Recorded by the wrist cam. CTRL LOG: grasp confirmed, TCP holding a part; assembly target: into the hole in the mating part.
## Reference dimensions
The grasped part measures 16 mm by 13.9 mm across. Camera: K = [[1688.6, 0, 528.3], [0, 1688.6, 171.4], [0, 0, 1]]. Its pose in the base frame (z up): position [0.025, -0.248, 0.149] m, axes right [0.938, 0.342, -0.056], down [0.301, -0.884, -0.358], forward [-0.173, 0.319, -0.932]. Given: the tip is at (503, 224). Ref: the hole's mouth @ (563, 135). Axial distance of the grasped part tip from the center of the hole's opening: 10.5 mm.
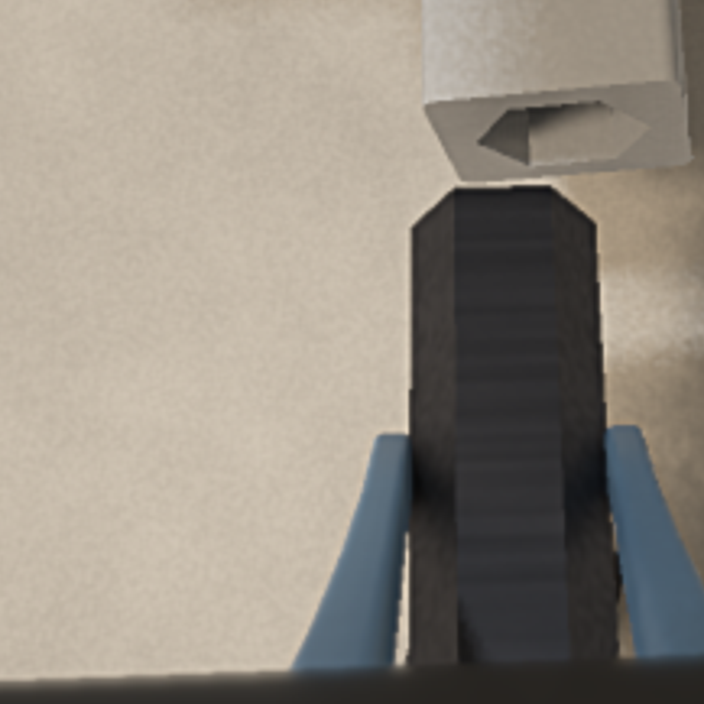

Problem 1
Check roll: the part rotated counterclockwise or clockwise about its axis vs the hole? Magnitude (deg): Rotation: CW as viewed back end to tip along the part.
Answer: Clockwise, 8.7°
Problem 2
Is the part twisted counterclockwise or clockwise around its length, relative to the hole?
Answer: Clockwise
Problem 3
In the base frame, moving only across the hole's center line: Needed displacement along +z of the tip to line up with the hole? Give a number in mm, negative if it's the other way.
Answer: -6
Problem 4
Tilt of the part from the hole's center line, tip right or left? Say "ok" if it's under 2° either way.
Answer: ok
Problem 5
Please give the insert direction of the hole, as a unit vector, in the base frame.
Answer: [-0.38, 0.93, 0.00]
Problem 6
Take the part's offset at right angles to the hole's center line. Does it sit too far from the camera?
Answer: No.
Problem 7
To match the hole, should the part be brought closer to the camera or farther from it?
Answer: Farther
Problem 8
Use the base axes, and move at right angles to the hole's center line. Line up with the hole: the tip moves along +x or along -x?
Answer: +x
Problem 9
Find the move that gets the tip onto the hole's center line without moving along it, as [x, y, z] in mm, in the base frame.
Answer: [5.0, 2.0, -6.1]
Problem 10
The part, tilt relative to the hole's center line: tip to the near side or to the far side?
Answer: Far side
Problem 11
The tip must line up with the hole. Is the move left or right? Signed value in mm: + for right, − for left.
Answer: 6
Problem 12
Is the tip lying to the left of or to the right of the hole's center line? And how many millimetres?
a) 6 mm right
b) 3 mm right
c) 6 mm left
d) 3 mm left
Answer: c
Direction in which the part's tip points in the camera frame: [-0.03, -0.87, 0.49]
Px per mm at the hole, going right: 10.9
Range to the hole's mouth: 15.5 cm
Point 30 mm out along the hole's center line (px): (578, 459)
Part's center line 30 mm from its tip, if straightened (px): (514, 578)
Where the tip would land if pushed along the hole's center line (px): (499, 112)
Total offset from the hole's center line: 8 mm
